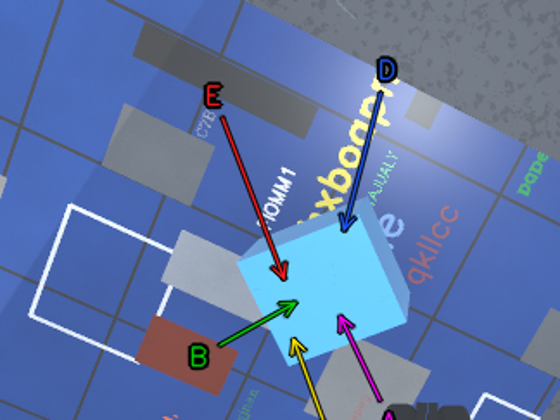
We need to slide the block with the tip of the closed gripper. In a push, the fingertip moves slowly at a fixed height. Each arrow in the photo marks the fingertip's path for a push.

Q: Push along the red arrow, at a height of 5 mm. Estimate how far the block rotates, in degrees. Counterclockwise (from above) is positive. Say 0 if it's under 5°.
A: 40
